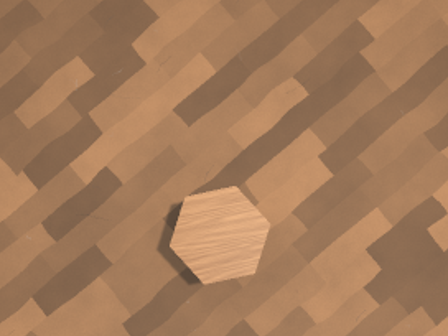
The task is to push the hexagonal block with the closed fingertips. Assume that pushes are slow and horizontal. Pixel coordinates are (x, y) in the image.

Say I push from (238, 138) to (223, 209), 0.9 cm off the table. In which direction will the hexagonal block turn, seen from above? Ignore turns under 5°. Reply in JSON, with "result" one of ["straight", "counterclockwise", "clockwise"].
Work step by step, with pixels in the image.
In the image, it goes mostly down.
The center of mass is at (217, 237).
The push's line passes through the center of mass.
Pushing down, through the center of mass, slides it with almost no turn.
Answer: {"result": "straight"}
